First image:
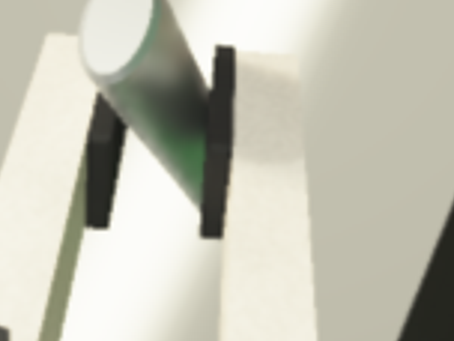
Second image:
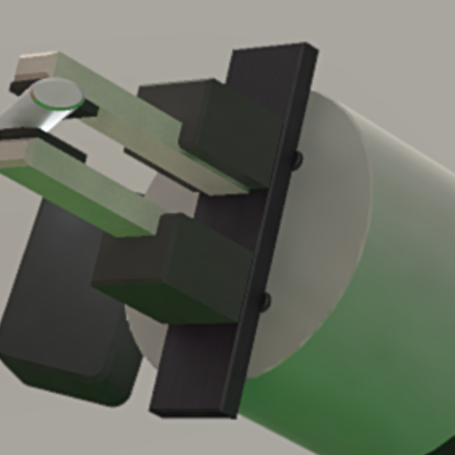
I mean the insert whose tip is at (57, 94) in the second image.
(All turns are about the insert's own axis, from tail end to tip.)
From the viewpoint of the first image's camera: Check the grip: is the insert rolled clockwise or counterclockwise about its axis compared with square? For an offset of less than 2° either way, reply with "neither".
Clockwise
